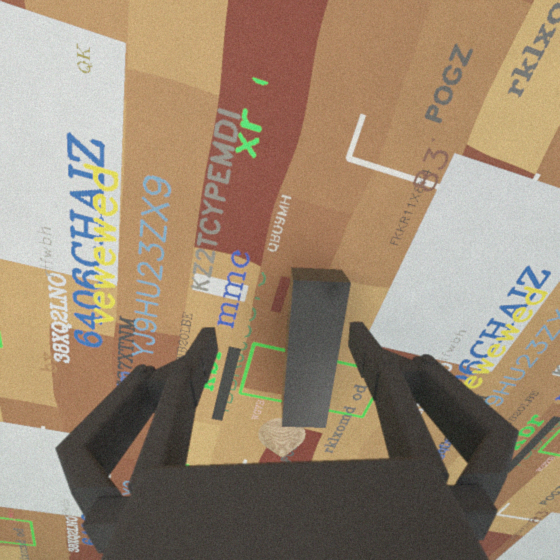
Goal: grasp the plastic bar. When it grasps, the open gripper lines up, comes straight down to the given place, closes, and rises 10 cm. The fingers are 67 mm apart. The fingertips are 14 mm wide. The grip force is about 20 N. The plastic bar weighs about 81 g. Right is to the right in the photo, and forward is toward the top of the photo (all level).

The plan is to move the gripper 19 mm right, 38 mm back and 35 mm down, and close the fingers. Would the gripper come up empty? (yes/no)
no

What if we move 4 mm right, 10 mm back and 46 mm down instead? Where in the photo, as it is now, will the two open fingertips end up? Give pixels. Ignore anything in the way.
(238, 312) and (335, 308)

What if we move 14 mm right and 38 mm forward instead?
(241, 268) and (389, 263)

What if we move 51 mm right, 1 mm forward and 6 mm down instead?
(315, 329) and (441, 325)

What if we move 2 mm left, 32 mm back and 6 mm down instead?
(220, 378) and (336, 373)

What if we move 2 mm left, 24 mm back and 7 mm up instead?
(215, 384) and (344, 380)

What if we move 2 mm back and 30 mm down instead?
(227, 312) and (335, 308)
